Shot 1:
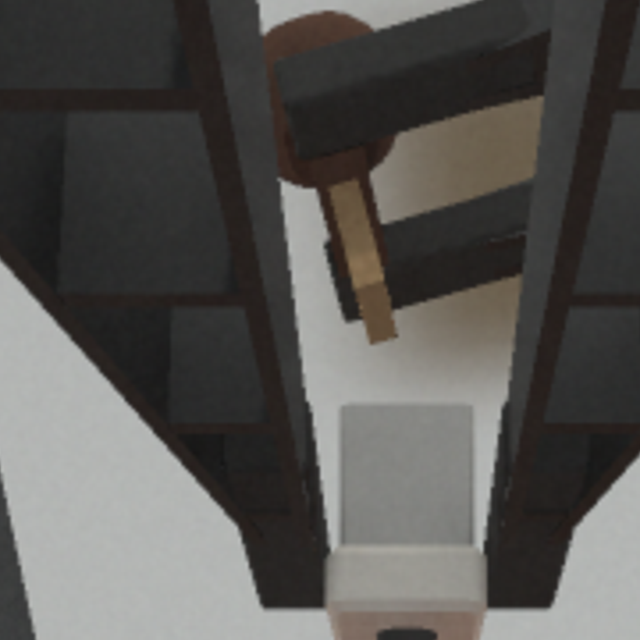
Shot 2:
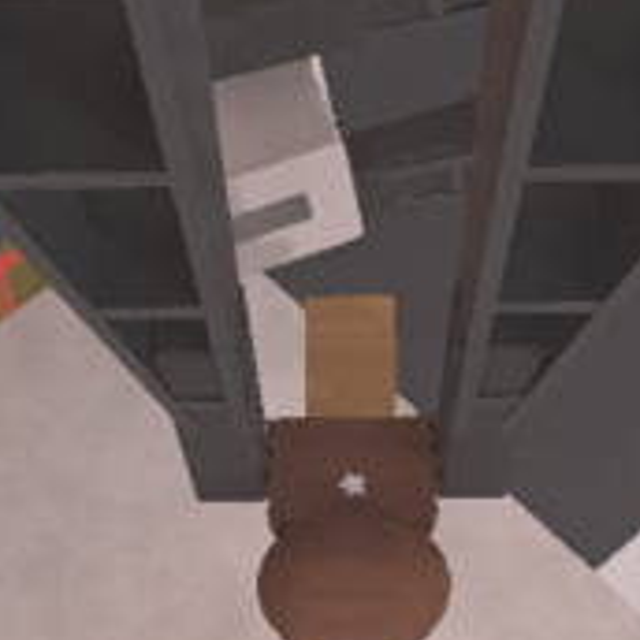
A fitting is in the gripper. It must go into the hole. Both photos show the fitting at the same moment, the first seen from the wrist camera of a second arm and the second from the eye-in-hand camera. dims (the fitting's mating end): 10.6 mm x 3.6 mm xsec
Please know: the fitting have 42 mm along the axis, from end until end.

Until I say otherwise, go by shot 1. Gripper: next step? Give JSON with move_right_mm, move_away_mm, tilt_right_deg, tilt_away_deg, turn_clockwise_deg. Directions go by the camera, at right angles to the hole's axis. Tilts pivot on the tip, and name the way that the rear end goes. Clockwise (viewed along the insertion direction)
{"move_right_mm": 3.6, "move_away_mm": 6.2, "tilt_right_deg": 12, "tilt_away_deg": -18, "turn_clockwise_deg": -7}
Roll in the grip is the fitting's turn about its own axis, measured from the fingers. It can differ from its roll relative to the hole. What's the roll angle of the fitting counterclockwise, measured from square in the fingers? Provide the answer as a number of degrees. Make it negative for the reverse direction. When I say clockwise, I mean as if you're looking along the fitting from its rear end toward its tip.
0.0
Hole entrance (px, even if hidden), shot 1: (406, 438)
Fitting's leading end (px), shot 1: (376, 313)
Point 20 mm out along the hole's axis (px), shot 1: (406, 282)
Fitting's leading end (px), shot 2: (349, 303)
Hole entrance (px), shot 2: (264, 220)
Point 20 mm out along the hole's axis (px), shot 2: (309, 345)
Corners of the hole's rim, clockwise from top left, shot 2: (214, 223), (306, 191), (313, 218), (223, 249)
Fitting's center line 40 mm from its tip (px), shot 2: (354, 629)
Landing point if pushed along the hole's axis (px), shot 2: (319, 224)
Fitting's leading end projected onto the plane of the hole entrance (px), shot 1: (376, 420)
